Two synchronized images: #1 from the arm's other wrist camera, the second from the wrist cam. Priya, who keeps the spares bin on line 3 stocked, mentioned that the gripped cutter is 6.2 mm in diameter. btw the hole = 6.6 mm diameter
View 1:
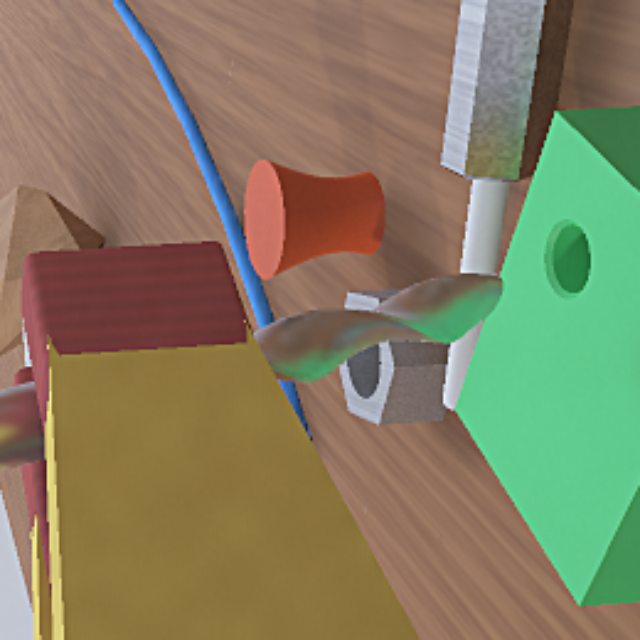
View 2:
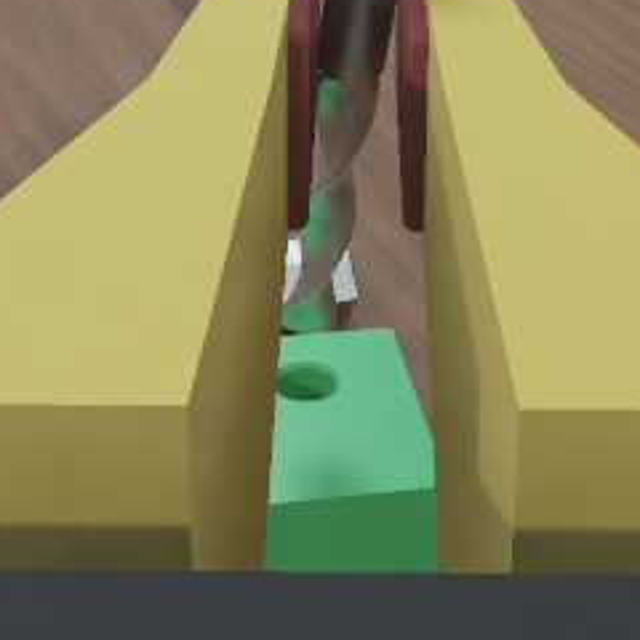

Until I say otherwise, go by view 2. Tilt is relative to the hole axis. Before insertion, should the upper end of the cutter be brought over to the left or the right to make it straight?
left

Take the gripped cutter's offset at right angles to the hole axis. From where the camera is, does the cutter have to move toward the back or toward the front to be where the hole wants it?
back

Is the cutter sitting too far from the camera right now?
No

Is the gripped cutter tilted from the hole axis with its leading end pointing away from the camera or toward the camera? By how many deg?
away, 19°
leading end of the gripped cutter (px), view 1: (484, 299)
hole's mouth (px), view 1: (566, 259)
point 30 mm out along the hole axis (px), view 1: (257, 278)
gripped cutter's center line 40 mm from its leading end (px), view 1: (114, 399)
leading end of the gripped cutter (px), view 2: (304, 322)
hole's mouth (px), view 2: (306, 381)
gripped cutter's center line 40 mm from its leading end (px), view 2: (357, 18)
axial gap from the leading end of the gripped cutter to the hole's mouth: 9.8 mm
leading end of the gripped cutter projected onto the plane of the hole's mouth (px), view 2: (304, 405)
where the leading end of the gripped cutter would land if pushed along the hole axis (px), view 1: (587, 292)

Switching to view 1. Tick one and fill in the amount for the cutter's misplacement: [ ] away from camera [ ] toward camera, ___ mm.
Toward camera, 3.1 mm

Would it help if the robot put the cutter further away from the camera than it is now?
Yes
